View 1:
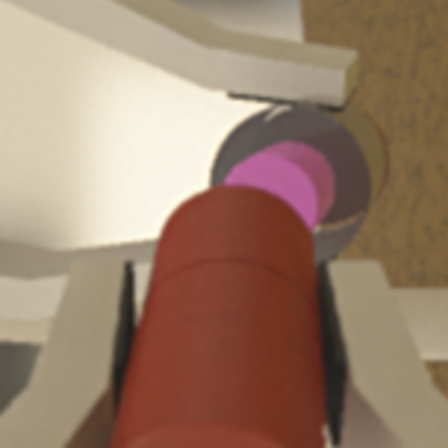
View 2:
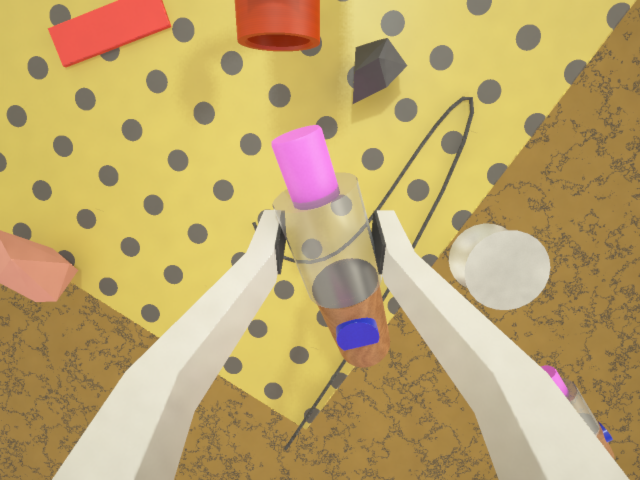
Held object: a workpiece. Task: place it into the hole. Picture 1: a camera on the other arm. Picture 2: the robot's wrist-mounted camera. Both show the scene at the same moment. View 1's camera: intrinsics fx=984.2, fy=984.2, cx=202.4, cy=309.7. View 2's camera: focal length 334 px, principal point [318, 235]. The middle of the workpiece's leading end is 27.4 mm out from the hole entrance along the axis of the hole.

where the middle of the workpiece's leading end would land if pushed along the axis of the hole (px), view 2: [293, 46]
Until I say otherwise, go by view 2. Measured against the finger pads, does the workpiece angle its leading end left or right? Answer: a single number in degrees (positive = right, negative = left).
-17
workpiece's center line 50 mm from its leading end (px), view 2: [333, 249]
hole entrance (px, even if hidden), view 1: [235, 256]
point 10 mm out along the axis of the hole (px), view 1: [237, 227]
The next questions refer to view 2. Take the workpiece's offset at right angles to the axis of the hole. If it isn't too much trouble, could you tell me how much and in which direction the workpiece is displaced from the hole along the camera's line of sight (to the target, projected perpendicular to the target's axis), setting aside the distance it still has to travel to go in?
4.9 mm away from the camera
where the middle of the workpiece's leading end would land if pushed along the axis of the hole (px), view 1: [267, 279]
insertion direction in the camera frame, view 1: [-0.07, 0.53, -0.84]
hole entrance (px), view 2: [279, 43]
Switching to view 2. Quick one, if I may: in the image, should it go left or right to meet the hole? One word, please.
left
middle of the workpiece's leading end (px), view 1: [269, 205]
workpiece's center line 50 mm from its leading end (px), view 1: [306, 172]
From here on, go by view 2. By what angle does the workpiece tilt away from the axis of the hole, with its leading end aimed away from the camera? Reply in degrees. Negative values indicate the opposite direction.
-9
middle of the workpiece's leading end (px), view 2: [295, 134]
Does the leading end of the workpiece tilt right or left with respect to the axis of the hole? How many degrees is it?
left, 18°
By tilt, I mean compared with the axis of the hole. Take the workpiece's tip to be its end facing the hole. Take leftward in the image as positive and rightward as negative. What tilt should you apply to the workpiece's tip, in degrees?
-18°
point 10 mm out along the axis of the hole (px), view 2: [280, 78]
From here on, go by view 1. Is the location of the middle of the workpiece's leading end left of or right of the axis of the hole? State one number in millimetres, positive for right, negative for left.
5.3
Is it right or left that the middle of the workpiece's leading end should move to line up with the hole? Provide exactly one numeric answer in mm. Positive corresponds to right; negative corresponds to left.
-5.3
